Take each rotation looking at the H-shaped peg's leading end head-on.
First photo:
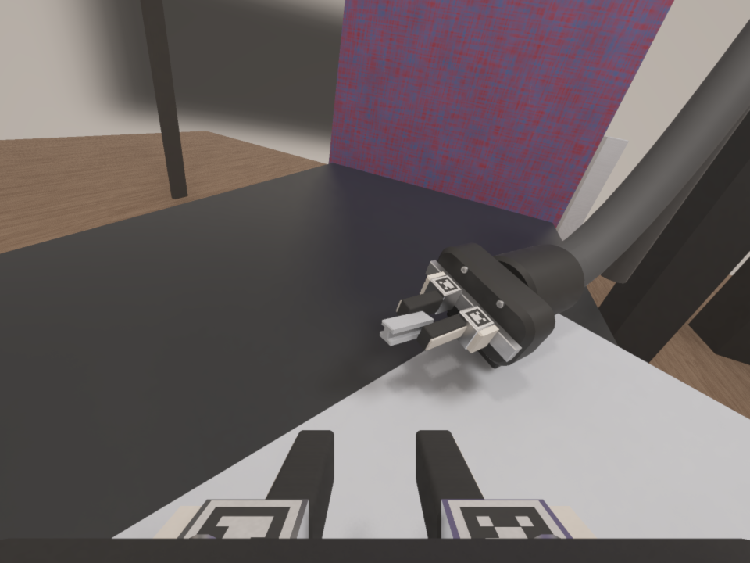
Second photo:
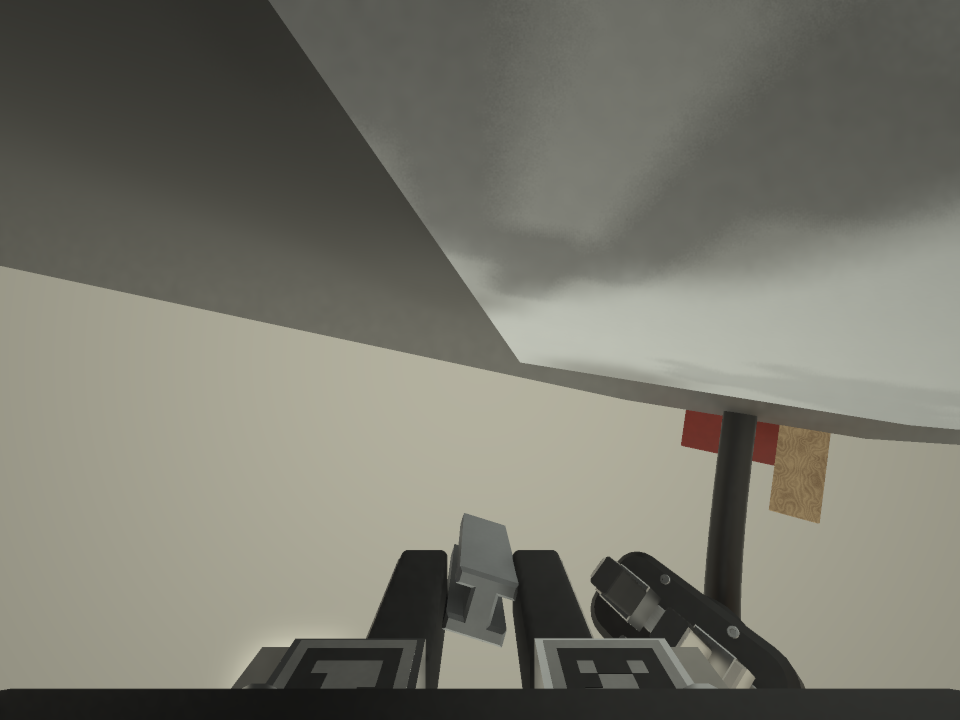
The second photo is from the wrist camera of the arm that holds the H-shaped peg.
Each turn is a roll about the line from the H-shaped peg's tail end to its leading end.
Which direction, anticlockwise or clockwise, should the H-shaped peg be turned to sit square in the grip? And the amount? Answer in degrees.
17.1 degrees clockwise
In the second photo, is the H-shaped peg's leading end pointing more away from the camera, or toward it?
Away
